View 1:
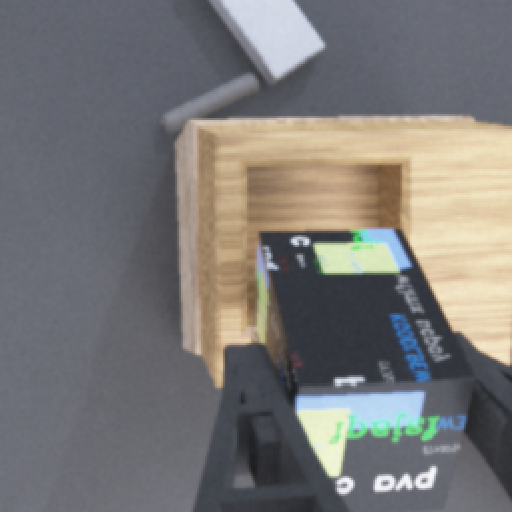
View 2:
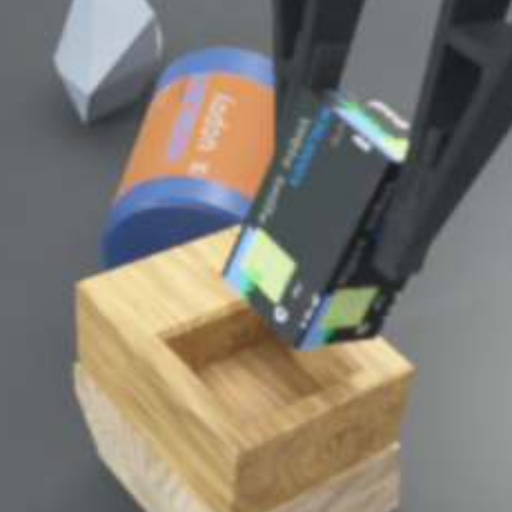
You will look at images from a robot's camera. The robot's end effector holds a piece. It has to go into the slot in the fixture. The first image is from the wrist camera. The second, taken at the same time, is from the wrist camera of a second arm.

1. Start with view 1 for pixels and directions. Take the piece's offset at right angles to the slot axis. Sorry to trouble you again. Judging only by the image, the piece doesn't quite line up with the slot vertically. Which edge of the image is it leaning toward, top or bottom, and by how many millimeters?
Bottom, 7.5 mm
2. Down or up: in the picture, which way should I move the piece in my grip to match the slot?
up
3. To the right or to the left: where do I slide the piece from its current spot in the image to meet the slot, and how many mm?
To the right, 4.5 mm
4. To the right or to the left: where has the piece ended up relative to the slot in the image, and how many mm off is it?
To the left, 4.5 mm
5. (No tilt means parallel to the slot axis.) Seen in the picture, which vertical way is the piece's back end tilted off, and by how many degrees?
Down, 20°
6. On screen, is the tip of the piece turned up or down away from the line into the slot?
up
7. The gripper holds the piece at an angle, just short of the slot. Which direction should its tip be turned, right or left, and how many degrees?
Left, 2 degrees
